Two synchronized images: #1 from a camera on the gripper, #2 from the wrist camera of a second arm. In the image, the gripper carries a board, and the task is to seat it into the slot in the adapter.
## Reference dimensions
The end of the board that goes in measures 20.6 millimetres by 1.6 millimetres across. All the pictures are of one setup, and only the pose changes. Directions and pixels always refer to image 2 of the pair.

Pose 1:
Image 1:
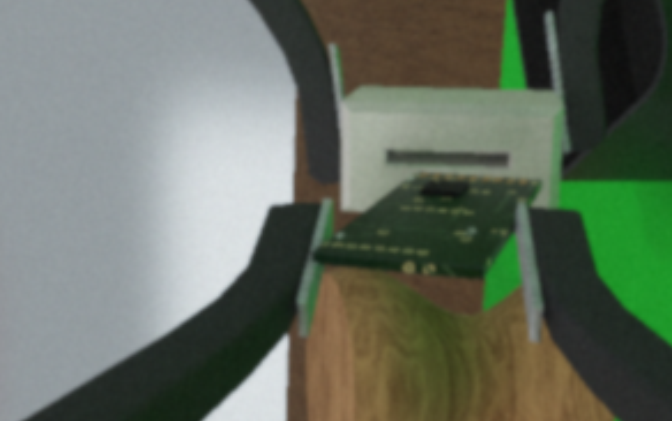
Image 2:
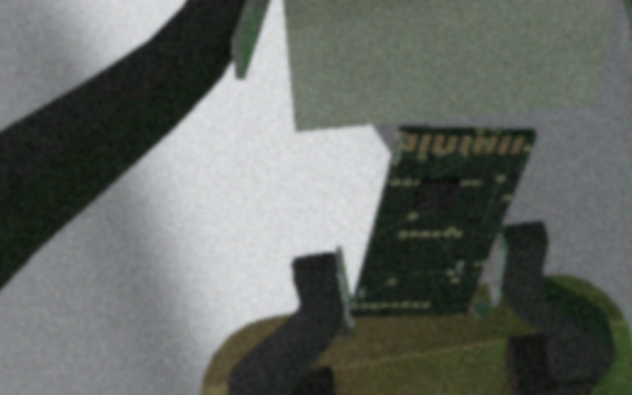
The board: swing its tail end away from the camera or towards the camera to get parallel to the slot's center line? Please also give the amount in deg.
1° away
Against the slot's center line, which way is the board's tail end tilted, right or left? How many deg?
10° left
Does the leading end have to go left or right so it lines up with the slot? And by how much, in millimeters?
5.3 mm left
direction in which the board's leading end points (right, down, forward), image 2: [0.21, -0.76, -0.62]

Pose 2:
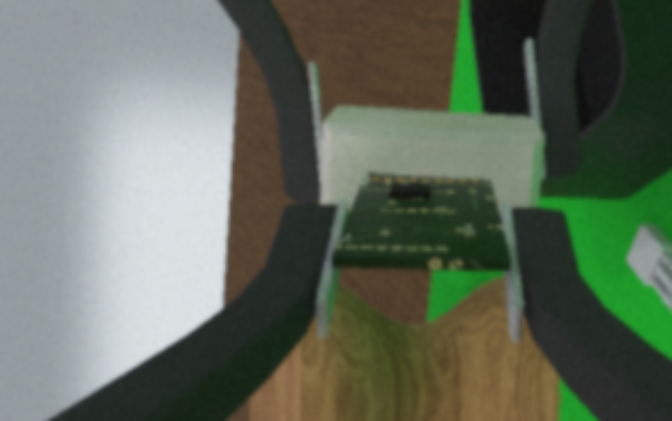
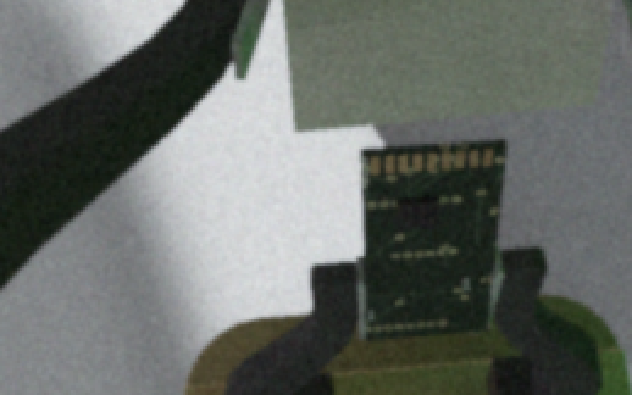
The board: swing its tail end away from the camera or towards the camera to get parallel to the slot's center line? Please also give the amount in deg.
0°
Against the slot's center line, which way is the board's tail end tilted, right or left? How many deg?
0°
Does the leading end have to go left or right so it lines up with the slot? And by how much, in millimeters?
0.3 mm left
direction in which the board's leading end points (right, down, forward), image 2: [0.04, -0.77, -0.64]

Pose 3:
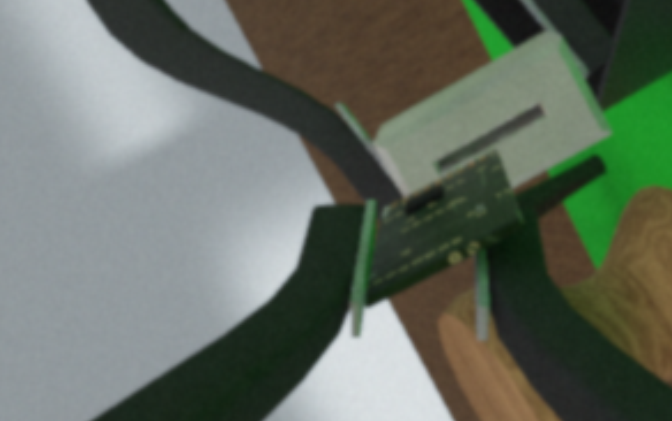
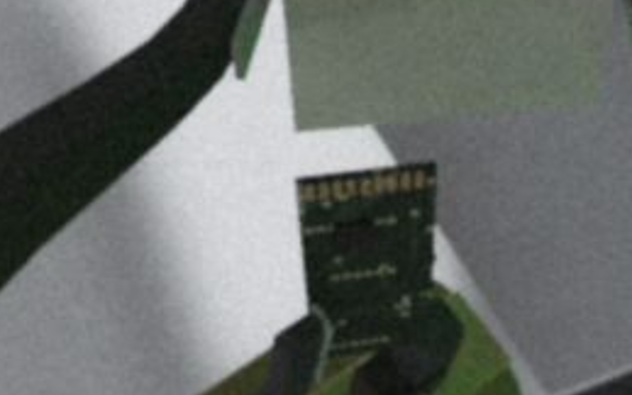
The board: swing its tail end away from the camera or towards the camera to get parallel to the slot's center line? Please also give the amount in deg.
0°
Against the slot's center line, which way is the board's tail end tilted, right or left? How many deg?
0°
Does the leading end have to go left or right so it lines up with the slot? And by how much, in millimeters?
9.4 mm right
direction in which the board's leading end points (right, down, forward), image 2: [0.04, -0.77, -0.64]

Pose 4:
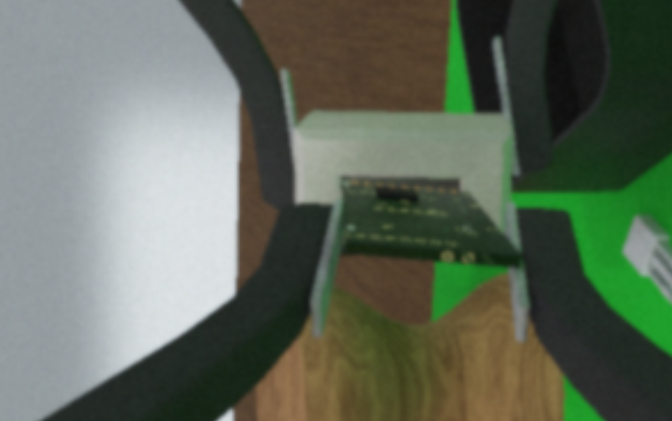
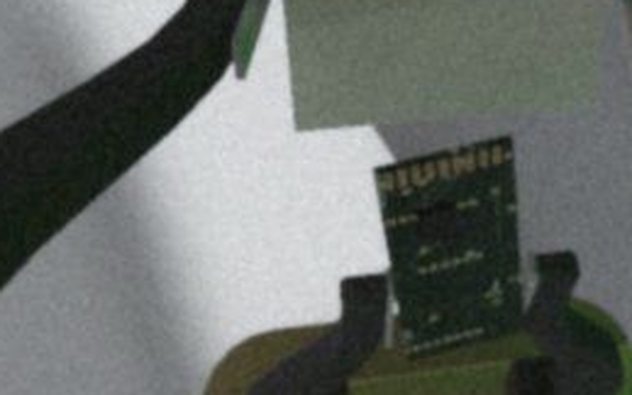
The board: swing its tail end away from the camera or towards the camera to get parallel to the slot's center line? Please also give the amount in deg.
2° away
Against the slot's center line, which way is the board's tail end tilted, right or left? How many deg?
6° right
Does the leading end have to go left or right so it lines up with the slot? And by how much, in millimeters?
1.6 mm left
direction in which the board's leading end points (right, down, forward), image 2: [-0.07, -0.79, -0.61]
